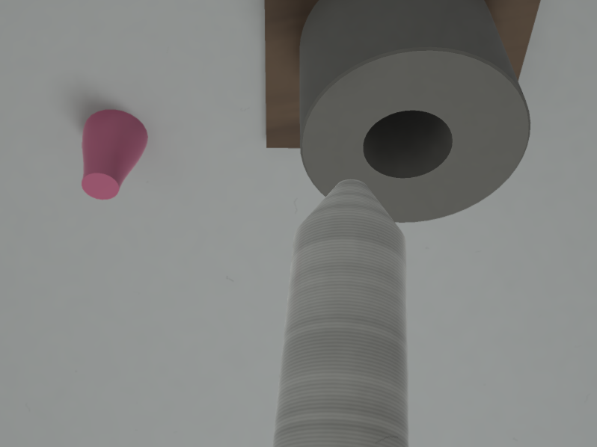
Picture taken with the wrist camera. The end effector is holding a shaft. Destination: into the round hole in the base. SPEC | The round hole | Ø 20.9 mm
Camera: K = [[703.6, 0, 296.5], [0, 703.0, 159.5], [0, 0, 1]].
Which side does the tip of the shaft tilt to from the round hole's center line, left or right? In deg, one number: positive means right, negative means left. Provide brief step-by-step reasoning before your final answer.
Tip at x=351, y=189
30 mm back along its center line: x=345, y=331
If it were straight, that would be at x=362, y=316
The difference has a component of 20.2 px left
At about 6.02 px/mm, that's 20.2 / 6.02 = 3.4 mm
Its rear end leans asin(3.4 / 30) = 7° that way, so its tip points right
=> 7
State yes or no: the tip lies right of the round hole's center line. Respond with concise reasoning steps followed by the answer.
Tip at x=351, y=189, round hole at x=407, y=145
Gap along the axis ≈ 26.8 mm
Pushed straight in, it lands at x=344, y=105
Its miss has a component of 56.8 px left
Scale that way ≈ 4.39 px/mm
Offset = 56.8 / 4.39 = 12.9 mm
=> no
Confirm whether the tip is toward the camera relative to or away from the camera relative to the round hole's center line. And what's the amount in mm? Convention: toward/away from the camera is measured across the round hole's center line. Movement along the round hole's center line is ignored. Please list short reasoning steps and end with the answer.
Tip at x=351, y=189, round hole at x=407, y=145
Gap along the axis ≈ 26.8 mm
Pushed straight in, it lands at x=344, y=105
Its miss has a component of 48.2 px toward the camera
Scale that way ≈ 3.38 px/mm
Offset = 48.2 / 3.38 = 14.3 mm
=> toward, 14.3 mm
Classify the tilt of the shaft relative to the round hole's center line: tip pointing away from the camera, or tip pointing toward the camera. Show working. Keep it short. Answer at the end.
Tip at x=351, y=189
30 mm back along its center line: x=345, y=331
If it were straight, that would be at x=362, y=316
The difference has a component of 15.9 px away from the camera
At about 3.59 px/mm, that's 15.9 / 3.59 = 4.4 mm
Its rear end leans asin(4.4 / 30) = 8° that way, so its tip points toward the camera
=> toward
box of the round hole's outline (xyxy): [363, 110, 452, 177]
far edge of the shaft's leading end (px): x=353, y=198
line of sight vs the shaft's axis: 53°
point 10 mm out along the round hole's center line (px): x=412, y=174
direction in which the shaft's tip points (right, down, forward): [0.08, -0.78, 0.62]
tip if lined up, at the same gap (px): x=422, y=230
